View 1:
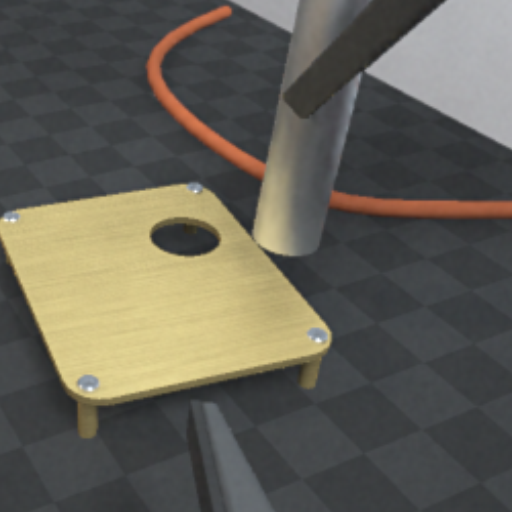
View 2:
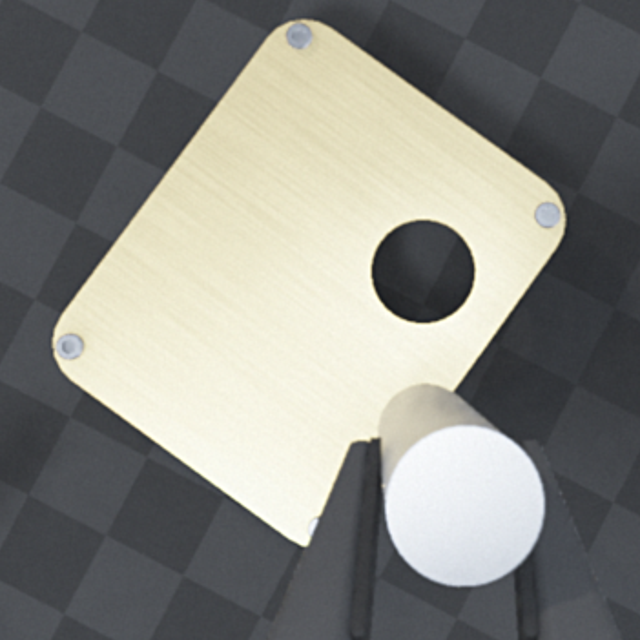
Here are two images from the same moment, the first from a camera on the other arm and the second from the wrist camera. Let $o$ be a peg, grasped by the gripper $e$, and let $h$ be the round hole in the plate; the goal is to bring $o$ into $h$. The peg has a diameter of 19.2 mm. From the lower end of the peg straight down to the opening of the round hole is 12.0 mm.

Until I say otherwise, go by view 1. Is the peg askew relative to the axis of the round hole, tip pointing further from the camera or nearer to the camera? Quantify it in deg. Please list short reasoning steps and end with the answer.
Tip at (285, 238)
50 mm back along its center line: (322, 74)
If it were straight, that would be at (315, 78)
The difference has a component of 5.5 px further from the camera
At about 1.51 px/mm, that's 5.5 / 1.51 = 3.6 mm
Its upper end leans asin(3.6 / 50) = 4° that way, so its tip points nearer to the camera
So: Nearer, 4 degrees

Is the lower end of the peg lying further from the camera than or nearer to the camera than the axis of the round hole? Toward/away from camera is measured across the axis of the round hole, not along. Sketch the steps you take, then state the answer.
Tip at (285, 238), round hole at (185, 236)
Gap along the axis ≈ 12.0 mm
Pushed straight in, it lands at (279, 271)
Its miss has a component of 22.6 px nearer to the camera
Scale that way ≈ 1.81 px/mm
Offset = 22.6 / 1.81 = 12.5 mm
So: Nearer
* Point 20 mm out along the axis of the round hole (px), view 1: (190, 182)
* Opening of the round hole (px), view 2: (423, 271)
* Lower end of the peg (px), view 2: (425, 431)
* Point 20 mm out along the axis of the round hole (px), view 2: (420, 266)
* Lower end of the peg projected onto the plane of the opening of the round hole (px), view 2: (426, 424)
